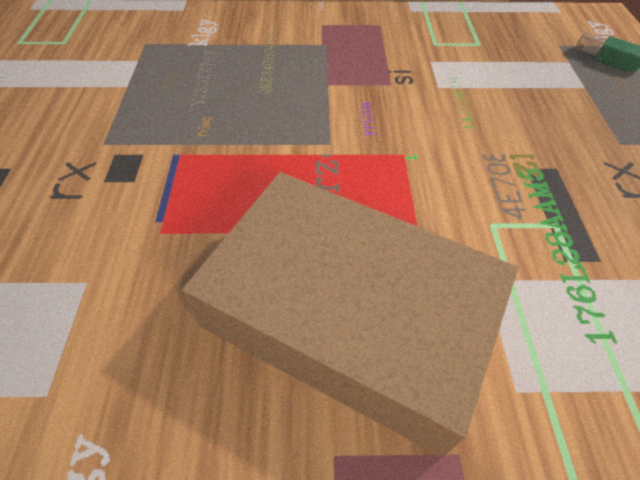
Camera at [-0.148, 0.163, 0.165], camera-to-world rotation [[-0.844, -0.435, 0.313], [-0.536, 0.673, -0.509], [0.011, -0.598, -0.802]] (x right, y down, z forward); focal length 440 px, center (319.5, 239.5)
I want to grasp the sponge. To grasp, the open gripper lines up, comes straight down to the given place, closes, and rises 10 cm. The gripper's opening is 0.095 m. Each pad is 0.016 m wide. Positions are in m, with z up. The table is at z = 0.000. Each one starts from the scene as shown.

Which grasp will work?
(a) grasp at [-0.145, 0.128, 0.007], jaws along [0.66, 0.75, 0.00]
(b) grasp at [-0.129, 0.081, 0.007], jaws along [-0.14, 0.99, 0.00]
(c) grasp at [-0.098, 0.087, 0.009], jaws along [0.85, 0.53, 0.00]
(b)

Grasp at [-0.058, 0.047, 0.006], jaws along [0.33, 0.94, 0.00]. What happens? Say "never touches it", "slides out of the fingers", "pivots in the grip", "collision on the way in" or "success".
slides out of the fingers

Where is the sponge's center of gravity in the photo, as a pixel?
[351, 297]

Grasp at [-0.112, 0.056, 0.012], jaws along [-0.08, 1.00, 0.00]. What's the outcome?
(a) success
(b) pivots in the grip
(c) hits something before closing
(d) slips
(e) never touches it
c

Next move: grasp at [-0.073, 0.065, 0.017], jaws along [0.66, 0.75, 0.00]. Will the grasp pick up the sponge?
No.

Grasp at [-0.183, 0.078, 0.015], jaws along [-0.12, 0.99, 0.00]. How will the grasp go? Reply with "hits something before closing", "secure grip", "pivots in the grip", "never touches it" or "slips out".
never touches it

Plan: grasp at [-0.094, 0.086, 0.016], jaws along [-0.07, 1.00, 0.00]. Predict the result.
It's held firmly, and lifts cleanly.
